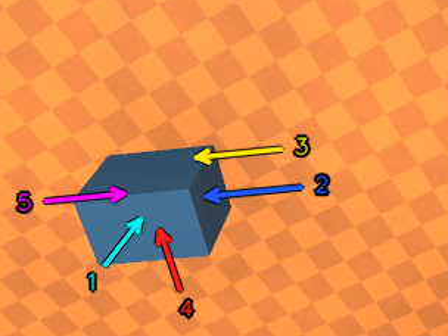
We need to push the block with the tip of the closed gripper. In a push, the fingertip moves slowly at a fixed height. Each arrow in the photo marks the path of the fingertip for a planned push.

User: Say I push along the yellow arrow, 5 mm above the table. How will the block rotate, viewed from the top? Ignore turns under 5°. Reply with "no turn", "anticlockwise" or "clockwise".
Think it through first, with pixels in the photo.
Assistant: The push goes from (281, 149) to (196, 157).
In the photo, it goes mostly left.
The center of mass is at (157, 204). Projected to the push's height, it's at (166, 188).
The push's line passes above the center of mass.
Pushing left, above the center of mass, turns it counterclockwise.
Answer: anticlockwise
